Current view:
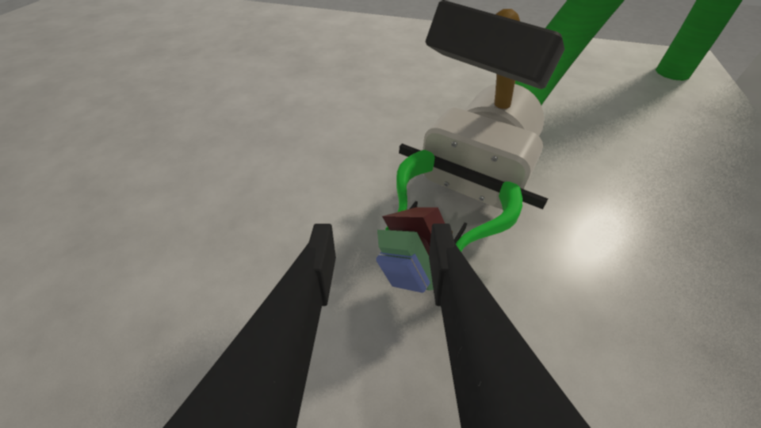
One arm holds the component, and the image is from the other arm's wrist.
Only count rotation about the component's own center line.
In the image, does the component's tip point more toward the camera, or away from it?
Toward
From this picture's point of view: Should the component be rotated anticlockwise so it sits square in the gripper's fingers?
No
